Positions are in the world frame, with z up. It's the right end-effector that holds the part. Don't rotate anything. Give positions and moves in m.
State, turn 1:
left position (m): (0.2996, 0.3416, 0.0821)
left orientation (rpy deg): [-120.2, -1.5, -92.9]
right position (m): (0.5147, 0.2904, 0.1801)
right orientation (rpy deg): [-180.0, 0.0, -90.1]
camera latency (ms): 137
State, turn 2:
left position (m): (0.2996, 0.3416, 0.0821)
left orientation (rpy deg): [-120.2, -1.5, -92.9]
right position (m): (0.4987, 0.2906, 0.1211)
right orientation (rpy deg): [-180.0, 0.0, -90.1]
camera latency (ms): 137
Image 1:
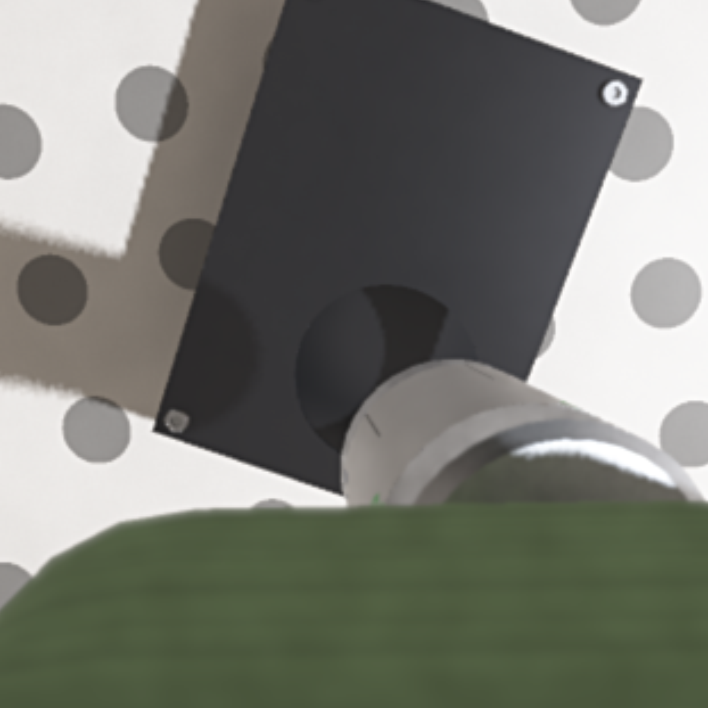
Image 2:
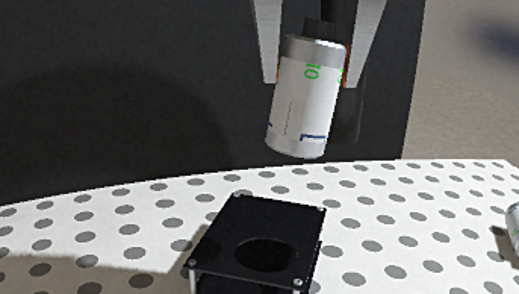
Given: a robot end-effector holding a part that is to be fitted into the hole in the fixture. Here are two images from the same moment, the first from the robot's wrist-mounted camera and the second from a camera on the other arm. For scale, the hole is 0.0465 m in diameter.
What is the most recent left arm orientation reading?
[-120.2, -1.5, -92.9]
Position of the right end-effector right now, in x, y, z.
(0.4987, 0.2906, 0.1211)
